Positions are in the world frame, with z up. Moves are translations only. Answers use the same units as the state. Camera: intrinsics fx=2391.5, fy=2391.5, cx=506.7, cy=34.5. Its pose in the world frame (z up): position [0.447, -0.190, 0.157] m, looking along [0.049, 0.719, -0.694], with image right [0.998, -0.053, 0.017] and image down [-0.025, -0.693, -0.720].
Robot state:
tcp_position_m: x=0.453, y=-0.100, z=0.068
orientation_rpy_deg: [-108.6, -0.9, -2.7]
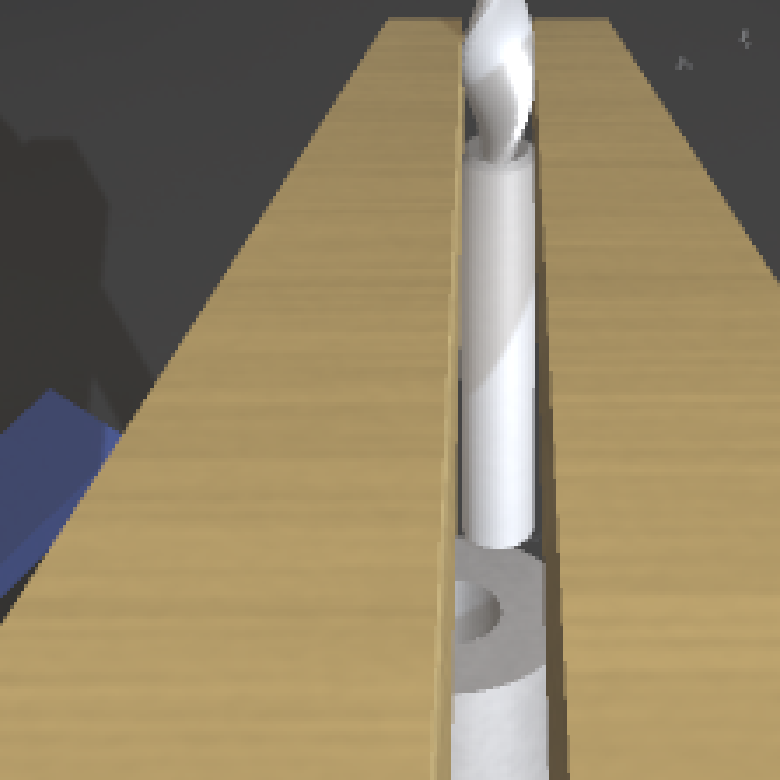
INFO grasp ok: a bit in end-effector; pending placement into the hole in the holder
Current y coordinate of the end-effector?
-0.100
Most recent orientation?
[-108.6, -0.9, -2.7]
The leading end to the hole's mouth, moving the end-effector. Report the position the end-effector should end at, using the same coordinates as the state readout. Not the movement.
x=0.450, y=-0.106, z=0.070
